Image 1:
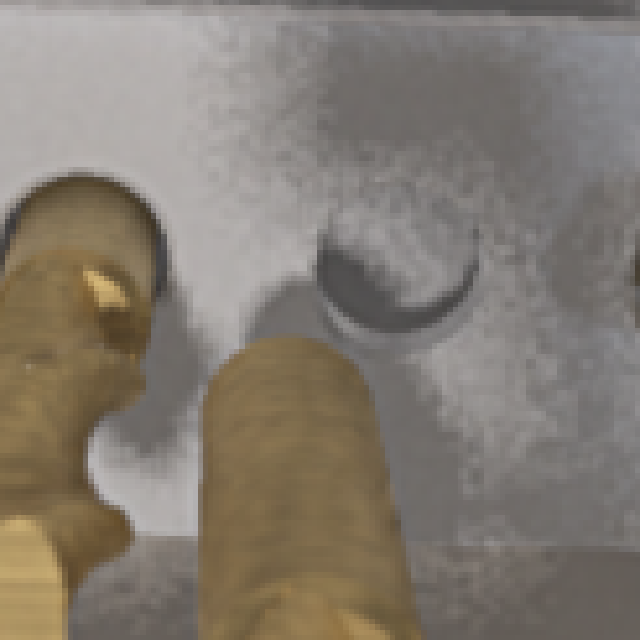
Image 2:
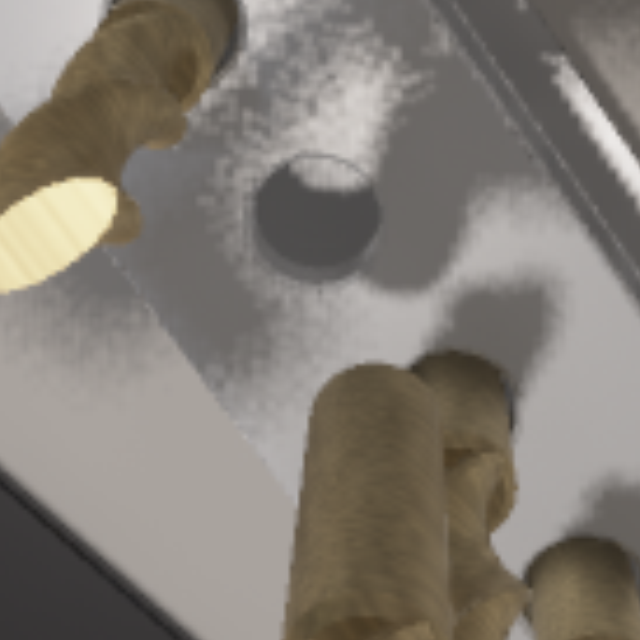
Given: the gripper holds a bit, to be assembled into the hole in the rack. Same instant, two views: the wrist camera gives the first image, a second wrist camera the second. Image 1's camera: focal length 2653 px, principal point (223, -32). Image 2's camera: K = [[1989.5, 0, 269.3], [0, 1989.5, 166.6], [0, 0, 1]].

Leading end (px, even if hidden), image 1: (287, 416)
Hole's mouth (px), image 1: (402, 272)
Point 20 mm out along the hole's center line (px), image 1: (423, 341)
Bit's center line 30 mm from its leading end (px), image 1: (304, 582)
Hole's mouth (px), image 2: (315, 223)
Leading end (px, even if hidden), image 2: (375, 420)
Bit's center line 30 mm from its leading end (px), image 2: (370, 575)
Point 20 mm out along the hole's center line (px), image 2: (306, 282)
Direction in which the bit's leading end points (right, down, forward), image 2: [0.06, -0.25, 0.97]
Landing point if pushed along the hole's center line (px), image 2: (380, 295)
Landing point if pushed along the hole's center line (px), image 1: (273, 281)
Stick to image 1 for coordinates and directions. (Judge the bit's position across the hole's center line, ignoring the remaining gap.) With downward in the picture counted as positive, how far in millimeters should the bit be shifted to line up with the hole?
-0.8 mm
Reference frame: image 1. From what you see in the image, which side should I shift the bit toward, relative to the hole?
The right
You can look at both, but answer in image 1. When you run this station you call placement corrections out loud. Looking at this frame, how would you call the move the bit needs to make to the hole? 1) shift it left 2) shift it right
2
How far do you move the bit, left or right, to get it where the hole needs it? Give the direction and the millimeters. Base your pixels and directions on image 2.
7.3 mm left
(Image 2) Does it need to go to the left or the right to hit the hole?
left
